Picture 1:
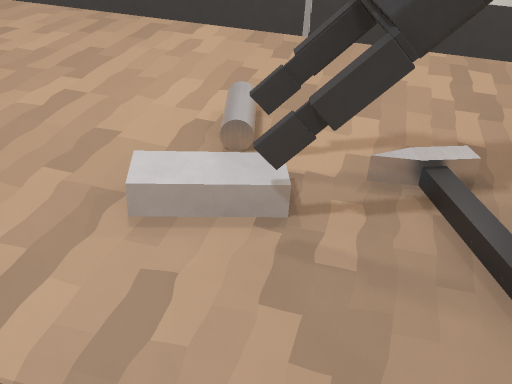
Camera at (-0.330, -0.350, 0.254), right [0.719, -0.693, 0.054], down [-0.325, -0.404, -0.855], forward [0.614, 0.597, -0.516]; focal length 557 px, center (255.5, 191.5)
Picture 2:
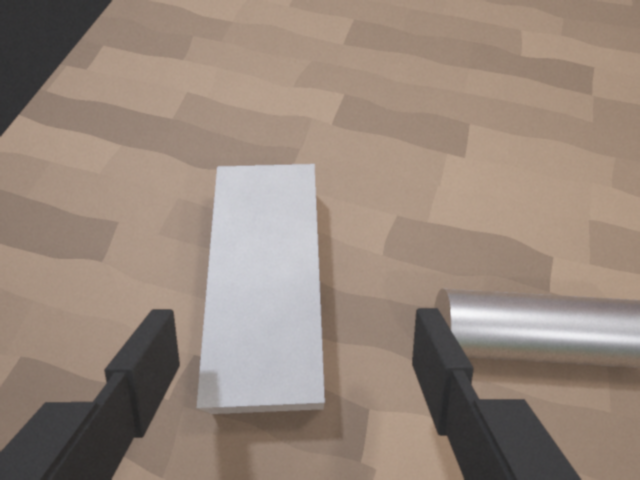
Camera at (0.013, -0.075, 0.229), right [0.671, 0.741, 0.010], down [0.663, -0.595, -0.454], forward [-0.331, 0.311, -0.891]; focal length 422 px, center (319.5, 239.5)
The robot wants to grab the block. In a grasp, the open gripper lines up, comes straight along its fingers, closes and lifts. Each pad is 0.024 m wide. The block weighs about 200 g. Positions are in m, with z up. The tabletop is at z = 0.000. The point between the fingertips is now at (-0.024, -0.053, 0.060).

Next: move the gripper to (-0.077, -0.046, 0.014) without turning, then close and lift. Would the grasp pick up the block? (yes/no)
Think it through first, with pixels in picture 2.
Open fingertips: (158, 277) and (332, 276)
Their height above the table: 0.014 m
Way in: clear.
The fingers overlap it by 0.036 m from their tips.
Width at the pads: 0.055 m
Once gripped, the pads press on it head-on.
Weight: about 200 g
Center of mass: (266, 280)
The pads can hold that.
Answer: yes

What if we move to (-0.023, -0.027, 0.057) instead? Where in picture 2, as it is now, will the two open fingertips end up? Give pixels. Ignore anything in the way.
(231, 301) and (453, 300)
